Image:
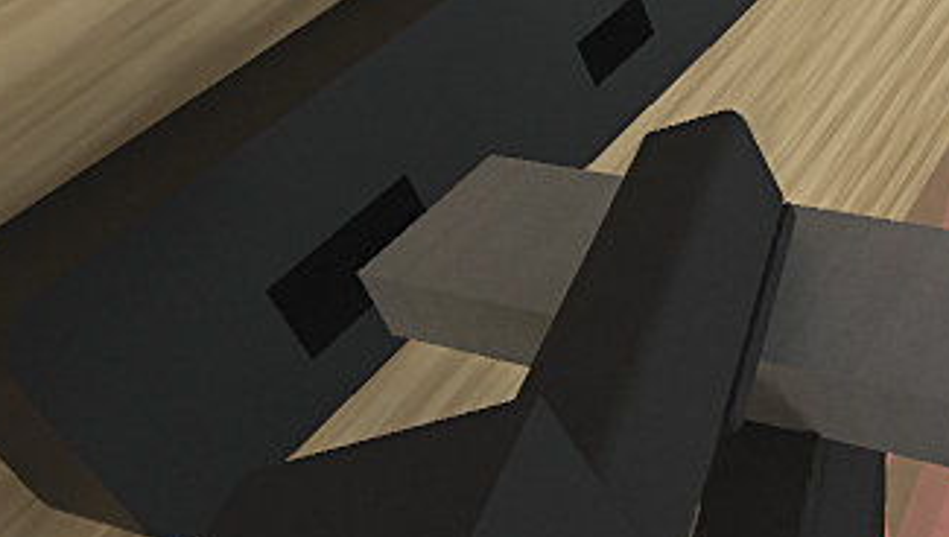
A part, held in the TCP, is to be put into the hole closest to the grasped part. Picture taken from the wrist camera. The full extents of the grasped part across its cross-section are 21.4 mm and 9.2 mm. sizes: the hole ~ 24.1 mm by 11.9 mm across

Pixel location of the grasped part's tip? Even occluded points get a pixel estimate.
(438, 240)
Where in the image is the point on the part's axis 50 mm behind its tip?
(815, 315)
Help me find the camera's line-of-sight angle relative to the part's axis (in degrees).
45.3°
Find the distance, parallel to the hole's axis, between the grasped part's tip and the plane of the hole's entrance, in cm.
2.69 cm
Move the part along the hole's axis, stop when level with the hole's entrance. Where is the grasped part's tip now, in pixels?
(278, 219)
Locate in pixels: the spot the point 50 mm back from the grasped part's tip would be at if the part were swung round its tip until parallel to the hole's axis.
(807, 289)
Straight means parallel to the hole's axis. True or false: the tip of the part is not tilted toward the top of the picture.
False
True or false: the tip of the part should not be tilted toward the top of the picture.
True
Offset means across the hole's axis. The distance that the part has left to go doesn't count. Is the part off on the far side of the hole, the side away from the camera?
No
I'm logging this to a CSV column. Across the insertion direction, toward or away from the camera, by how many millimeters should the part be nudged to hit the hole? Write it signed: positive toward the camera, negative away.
-13.0
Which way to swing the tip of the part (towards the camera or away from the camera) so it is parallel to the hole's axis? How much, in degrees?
Away, 2.8°
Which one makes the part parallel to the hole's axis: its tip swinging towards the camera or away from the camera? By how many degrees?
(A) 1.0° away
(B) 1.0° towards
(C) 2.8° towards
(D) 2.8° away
D
